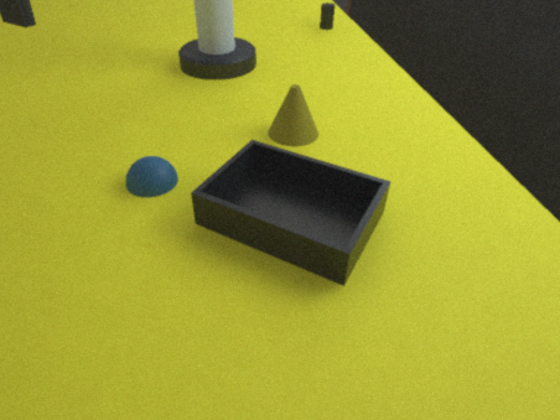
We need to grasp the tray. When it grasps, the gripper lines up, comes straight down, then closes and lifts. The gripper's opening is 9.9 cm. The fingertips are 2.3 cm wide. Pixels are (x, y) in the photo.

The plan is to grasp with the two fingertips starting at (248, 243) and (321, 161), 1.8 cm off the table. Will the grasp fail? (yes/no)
no
